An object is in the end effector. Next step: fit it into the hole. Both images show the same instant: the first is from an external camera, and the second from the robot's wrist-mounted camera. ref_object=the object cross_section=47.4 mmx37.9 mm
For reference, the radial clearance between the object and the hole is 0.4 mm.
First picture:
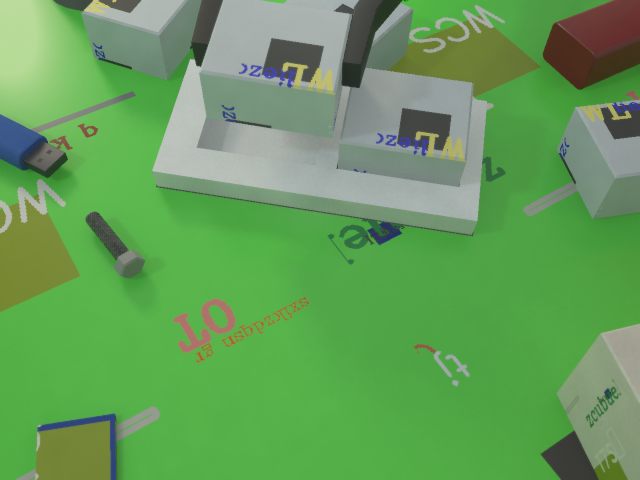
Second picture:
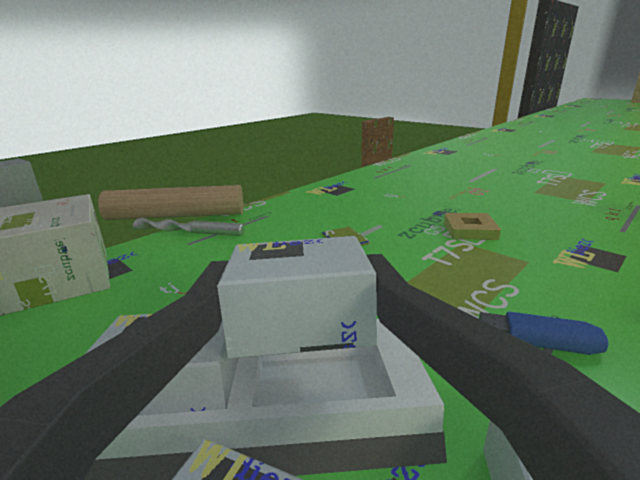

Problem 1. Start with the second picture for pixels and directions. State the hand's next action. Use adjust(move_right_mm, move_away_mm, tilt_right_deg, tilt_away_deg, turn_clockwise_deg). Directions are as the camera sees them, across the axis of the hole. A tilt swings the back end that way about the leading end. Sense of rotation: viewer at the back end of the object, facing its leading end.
adjust(6.3, 0.1, 1, 0, 0)
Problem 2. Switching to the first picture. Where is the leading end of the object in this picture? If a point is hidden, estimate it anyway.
(279, 90)
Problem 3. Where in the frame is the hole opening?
(266, 117)
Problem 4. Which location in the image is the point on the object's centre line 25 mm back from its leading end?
(278, 44)
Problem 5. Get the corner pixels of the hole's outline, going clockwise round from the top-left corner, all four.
(219, 73), (332, 89), (316, 165), (196, 147)
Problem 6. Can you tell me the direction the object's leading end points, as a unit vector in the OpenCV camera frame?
[-0.03, 0.47, 0.88]
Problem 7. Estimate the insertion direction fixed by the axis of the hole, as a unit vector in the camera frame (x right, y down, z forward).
[-0.01, 0.47, 0.88]
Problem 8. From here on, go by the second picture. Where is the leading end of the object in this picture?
(302, 324)
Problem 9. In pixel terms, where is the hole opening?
(320, 366)
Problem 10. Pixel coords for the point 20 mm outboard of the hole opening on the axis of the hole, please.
(319, 319)
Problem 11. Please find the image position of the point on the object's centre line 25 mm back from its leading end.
(296, 259)
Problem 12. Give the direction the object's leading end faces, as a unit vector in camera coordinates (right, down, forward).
[0.06, 0.95, 0.30]
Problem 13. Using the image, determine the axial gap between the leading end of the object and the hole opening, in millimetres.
19 mm
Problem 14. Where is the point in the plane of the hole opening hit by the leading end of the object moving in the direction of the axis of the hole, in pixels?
(304, 367)
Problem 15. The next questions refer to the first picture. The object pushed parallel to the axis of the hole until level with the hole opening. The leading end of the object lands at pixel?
(281, 120)
